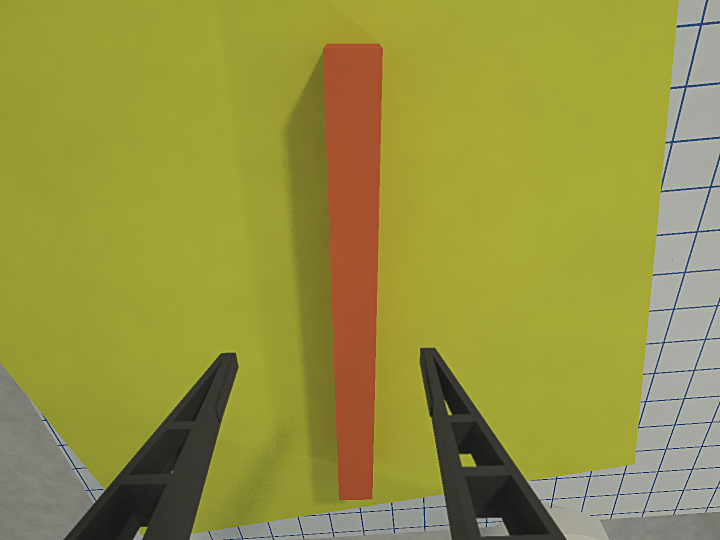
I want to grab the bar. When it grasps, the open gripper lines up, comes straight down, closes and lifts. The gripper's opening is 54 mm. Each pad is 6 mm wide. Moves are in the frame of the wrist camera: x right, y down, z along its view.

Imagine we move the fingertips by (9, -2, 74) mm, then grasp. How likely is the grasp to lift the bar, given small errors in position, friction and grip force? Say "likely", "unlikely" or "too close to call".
likely

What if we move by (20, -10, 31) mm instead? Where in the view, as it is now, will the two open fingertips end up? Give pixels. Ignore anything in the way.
(314, 314) and (462, 310)
